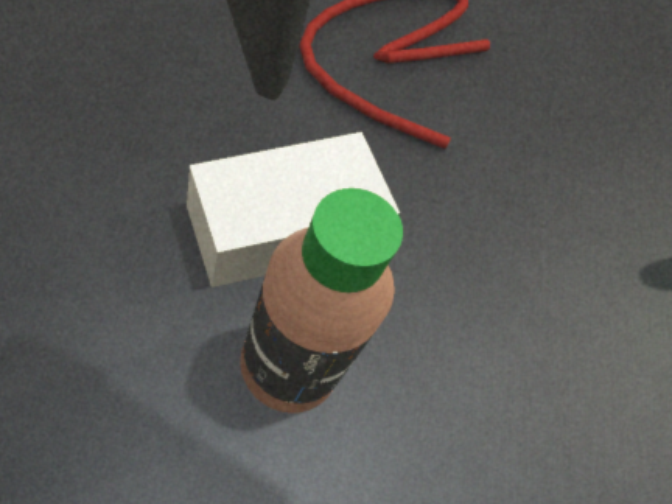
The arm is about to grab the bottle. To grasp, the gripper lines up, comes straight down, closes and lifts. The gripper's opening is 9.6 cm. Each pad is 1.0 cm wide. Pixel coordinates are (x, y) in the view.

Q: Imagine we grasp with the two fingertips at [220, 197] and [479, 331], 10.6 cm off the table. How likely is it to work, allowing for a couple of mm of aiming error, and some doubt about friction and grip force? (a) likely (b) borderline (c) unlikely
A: a
